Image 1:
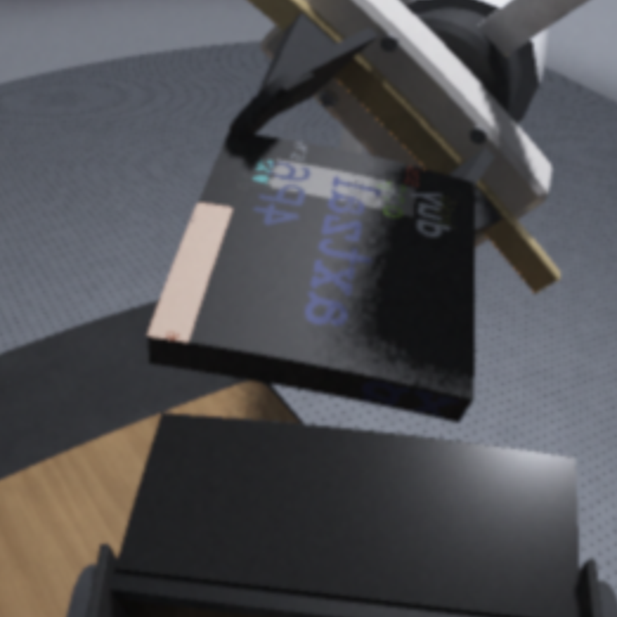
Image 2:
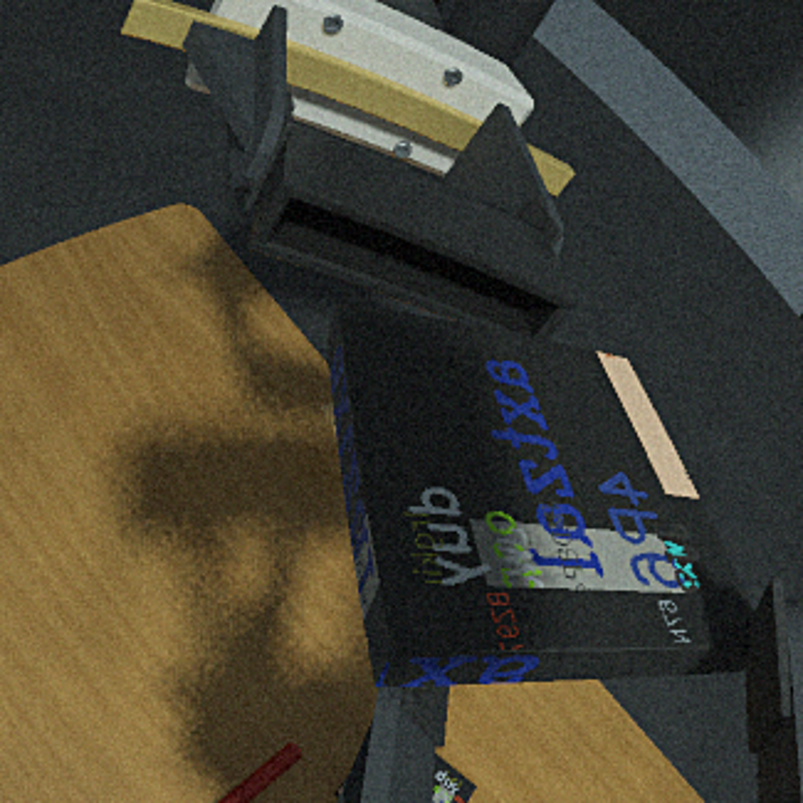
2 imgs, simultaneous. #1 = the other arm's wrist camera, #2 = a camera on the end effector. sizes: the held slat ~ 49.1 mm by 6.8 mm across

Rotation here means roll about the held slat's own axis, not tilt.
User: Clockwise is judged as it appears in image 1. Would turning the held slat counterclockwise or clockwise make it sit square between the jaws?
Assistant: clockwise

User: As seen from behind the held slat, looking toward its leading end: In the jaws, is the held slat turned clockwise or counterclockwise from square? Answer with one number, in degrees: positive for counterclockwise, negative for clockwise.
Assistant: -29

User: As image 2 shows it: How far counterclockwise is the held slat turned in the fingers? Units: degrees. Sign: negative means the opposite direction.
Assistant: -29

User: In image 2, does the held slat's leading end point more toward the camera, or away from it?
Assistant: away
